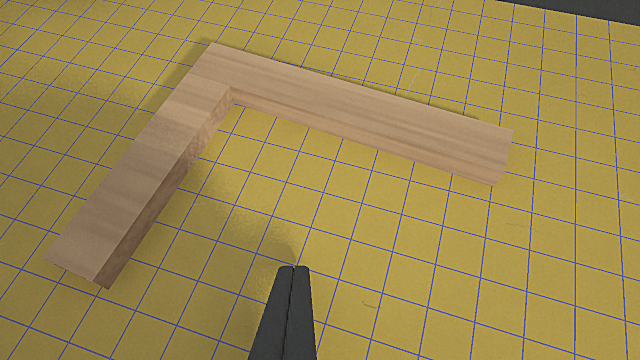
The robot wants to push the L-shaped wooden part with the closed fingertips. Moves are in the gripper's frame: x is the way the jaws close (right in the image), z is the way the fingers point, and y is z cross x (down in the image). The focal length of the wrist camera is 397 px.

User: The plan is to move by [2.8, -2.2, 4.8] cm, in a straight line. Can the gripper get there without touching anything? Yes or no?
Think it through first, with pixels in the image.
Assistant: Path of the gripper's tip: [294, 269] to [367, 155]
Height above the table: 0.6 cm to -0.6 cm
After 2.2 cm, a finger hits the table at [317, 224].
Answer: No
